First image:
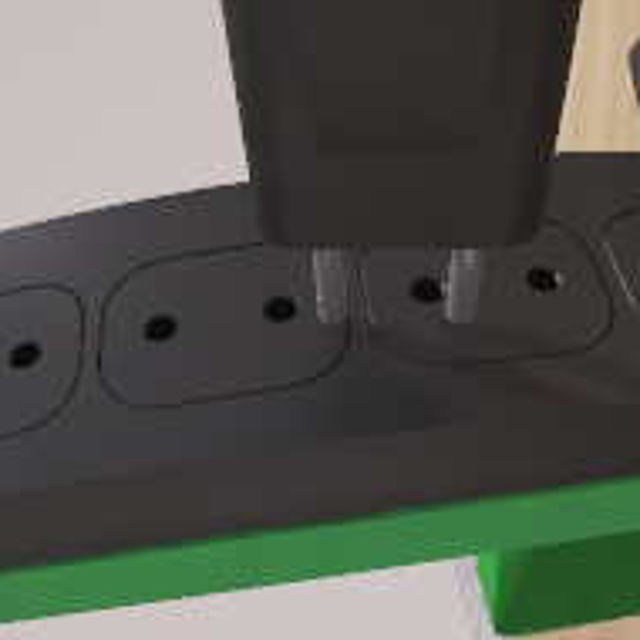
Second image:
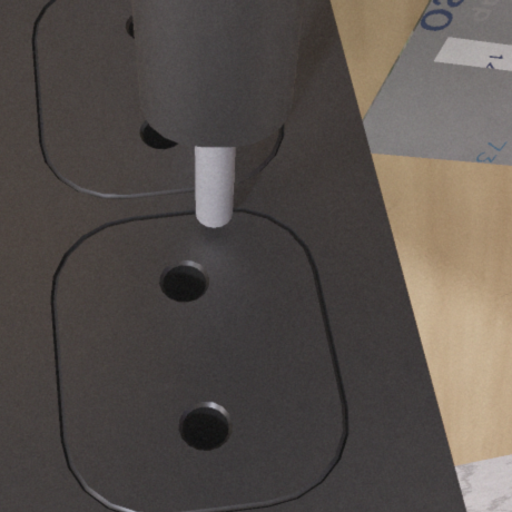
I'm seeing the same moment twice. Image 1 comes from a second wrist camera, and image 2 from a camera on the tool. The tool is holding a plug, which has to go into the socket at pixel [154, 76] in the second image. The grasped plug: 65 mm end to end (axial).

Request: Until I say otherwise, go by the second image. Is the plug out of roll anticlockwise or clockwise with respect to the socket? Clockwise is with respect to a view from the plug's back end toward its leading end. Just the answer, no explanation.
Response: Clockwise

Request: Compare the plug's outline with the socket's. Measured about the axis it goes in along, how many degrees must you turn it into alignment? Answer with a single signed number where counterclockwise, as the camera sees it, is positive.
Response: +8 degrees

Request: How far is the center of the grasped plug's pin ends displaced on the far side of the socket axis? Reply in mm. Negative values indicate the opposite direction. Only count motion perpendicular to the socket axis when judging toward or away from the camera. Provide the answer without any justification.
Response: -14.8
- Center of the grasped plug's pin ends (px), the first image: [397, 315]
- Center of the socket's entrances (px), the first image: [486, 283]
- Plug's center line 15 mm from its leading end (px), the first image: [398, 243]
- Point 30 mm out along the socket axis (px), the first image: [507, 131]
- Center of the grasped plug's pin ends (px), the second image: [214, 153]
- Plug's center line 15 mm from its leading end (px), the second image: [216, 58]
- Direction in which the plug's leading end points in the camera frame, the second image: [0.01, 0.43, 0.90]
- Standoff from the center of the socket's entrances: 1.6 mm
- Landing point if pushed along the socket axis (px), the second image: [214, 162]
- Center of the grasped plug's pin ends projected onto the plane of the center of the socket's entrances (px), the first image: [397, 321]
